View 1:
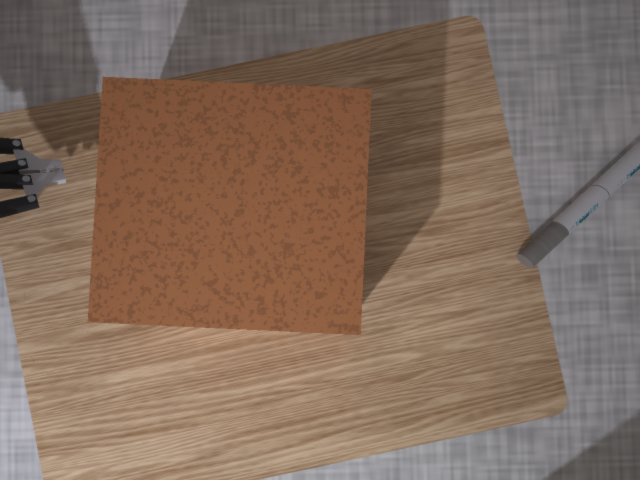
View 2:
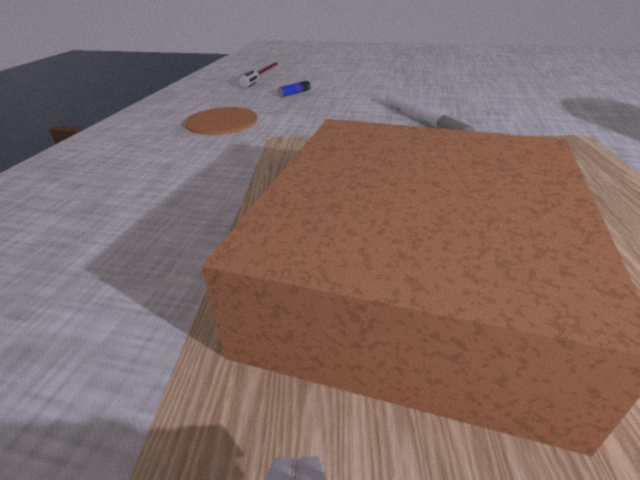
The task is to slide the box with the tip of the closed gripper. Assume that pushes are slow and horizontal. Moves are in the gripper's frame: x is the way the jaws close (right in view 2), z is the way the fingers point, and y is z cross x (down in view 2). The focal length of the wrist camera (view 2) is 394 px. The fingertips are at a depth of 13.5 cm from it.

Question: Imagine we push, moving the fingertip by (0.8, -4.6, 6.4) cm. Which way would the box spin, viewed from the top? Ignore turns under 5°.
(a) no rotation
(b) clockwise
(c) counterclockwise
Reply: b

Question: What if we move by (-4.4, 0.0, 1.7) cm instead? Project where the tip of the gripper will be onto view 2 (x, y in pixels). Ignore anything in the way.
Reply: (186, 447)

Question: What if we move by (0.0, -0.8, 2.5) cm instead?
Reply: (300, 415)
